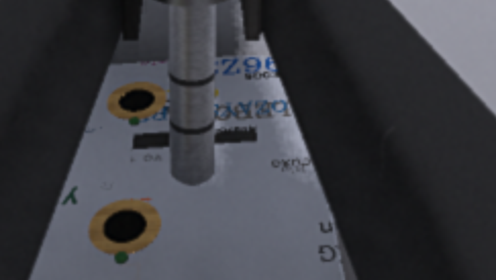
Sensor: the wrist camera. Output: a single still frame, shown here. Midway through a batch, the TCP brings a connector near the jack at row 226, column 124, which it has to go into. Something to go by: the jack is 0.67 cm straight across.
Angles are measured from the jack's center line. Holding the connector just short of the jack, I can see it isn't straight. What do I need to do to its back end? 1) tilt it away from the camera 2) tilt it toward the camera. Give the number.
2
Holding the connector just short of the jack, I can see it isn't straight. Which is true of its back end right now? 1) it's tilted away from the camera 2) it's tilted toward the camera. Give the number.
1
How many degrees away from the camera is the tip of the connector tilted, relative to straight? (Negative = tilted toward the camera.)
-5°
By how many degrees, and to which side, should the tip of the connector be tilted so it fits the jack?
5° to the right
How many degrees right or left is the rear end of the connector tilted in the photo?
5° right.
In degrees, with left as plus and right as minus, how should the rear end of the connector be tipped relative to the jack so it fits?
+5°
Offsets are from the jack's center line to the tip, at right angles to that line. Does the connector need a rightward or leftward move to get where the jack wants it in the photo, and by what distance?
Leftward, 10.8 mm
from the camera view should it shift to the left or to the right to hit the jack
to the left
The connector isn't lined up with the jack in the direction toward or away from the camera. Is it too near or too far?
Too near
